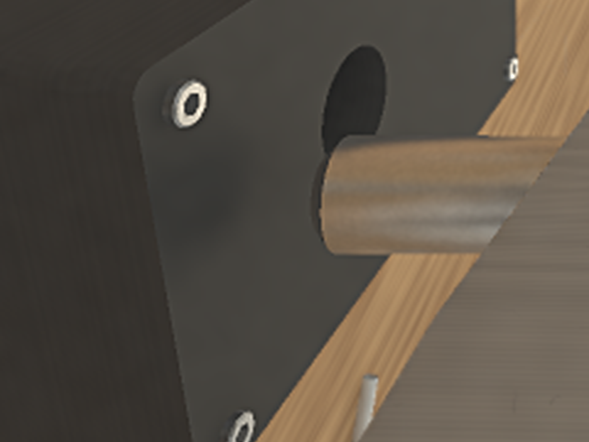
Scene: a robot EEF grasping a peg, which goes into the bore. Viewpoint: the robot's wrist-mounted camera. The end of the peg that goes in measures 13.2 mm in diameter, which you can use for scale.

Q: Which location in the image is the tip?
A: (327, 193)
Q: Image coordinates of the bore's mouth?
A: (356, 106)
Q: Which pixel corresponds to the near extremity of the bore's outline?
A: (326, 99)
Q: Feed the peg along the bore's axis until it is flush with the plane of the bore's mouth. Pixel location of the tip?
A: (268, 184)
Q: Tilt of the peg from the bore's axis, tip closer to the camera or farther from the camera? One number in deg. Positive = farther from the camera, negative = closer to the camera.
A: -5
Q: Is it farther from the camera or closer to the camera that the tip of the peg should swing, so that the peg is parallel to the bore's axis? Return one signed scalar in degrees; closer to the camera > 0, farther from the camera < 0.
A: -5
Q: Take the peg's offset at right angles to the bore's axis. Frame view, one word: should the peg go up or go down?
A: up
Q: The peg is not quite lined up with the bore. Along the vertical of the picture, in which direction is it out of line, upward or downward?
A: Downward
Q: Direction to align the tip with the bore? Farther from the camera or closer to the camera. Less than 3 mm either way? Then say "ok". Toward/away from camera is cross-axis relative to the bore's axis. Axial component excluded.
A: Farther
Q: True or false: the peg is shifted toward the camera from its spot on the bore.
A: True
